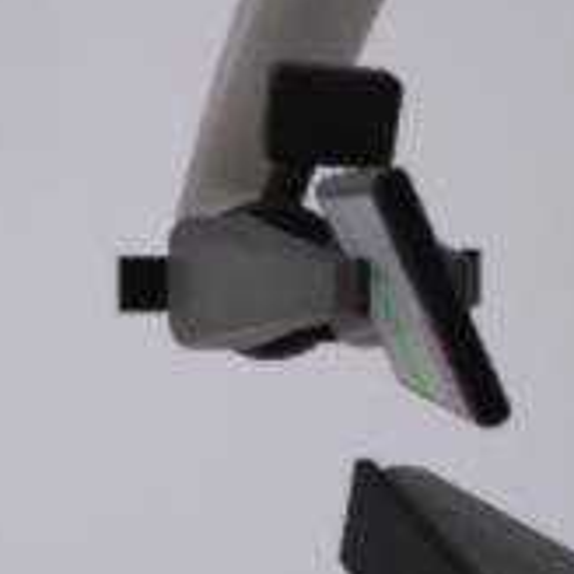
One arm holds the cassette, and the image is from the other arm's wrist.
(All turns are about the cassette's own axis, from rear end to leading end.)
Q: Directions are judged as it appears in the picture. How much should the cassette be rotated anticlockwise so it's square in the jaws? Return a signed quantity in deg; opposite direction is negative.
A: -24
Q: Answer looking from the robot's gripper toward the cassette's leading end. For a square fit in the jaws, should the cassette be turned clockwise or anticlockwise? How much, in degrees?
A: anticlockwise, 24 deg
